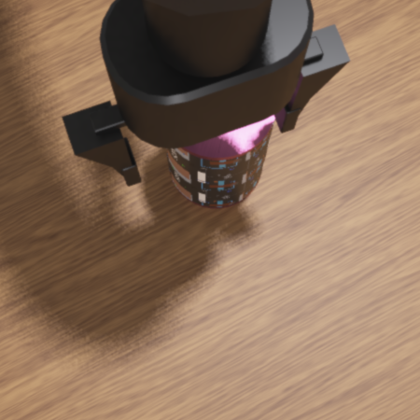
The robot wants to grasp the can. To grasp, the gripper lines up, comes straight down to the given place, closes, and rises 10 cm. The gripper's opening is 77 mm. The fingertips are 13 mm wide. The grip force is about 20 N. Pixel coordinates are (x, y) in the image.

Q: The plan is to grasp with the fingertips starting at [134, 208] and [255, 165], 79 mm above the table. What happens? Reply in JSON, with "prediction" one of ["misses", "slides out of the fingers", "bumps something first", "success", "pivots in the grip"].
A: {"prediction": "bumps something first"}
